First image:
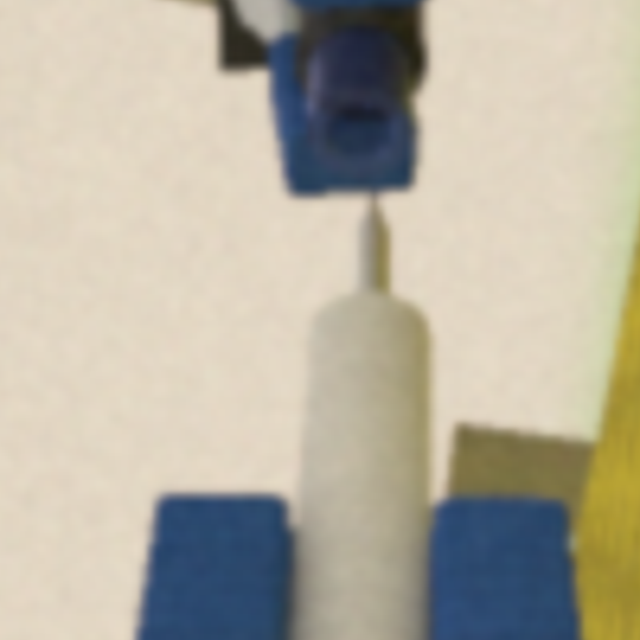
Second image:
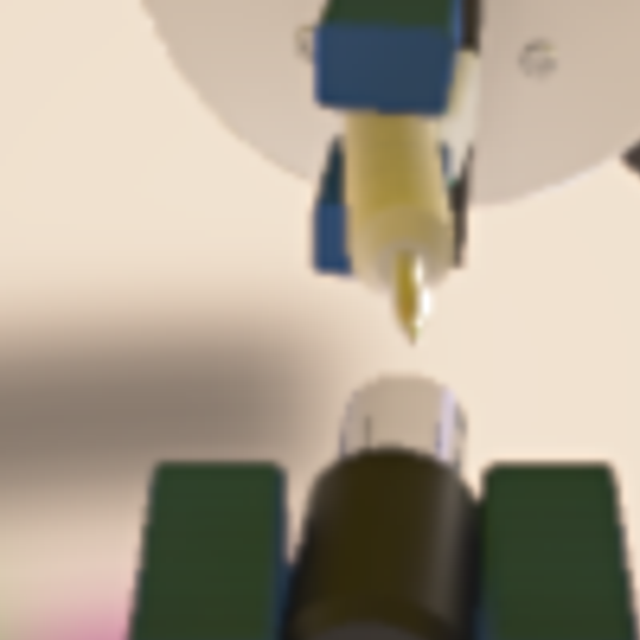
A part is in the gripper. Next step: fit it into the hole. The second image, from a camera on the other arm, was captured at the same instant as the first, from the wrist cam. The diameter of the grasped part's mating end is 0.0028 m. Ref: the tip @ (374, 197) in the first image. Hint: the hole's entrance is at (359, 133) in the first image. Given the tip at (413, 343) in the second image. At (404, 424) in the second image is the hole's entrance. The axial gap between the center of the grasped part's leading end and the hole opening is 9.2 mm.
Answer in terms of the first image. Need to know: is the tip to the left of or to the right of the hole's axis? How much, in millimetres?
1.3 mm right
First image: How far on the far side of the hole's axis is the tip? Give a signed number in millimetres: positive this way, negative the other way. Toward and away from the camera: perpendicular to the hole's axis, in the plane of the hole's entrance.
0.0
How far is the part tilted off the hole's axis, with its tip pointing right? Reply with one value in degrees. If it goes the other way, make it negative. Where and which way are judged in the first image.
1
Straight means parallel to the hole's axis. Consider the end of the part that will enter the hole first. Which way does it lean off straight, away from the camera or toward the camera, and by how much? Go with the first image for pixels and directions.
Toward the camera, 7°
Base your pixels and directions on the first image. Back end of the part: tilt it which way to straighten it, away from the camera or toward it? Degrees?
Toward the camera, 7°
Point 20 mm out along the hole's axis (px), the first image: (356, 281)
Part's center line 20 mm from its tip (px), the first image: (367, 389)
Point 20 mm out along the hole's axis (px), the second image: (422, 287)
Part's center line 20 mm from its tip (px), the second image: (399, 224)
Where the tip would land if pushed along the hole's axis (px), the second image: (405, 410)
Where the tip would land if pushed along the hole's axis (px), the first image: (374, 134)
